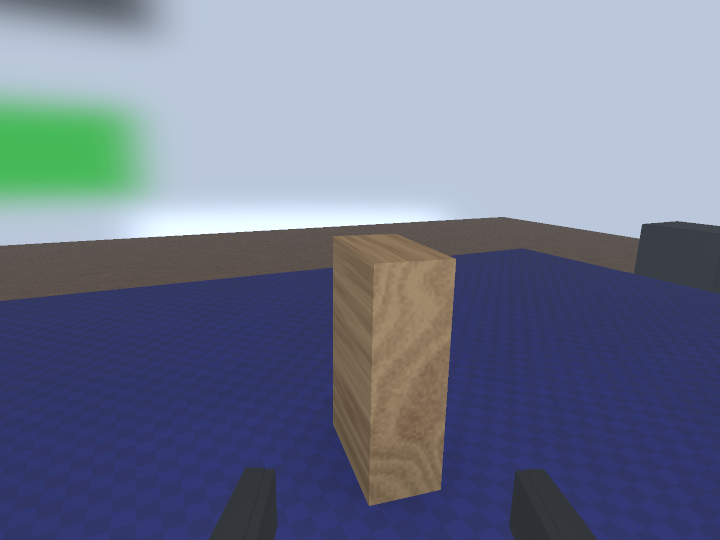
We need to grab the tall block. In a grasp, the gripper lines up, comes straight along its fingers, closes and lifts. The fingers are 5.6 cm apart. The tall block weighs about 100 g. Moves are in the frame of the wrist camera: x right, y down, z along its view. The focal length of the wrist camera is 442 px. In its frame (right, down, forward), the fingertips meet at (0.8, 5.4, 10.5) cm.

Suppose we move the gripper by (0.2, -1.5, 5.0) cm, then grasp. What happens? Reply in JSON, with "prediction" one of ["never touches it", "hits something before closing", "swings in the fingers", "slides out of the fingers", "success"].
{"prediction": "never touches it"}

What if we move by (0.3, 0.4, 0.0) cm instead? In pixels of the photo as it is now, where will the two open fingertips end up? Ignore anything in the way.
(287, 516) and (522, 517)
